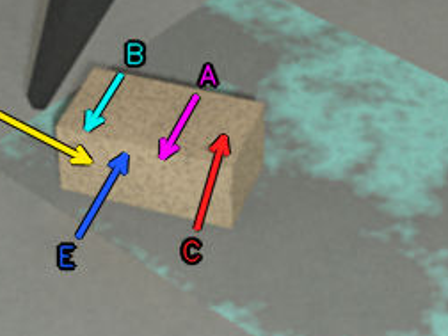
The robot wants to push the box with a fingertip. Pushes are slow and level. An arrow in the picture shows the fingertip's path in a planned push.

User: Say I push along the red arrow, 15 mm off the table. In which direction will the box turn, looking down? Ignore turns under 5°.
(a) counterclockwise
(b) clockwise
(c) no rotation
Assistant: a
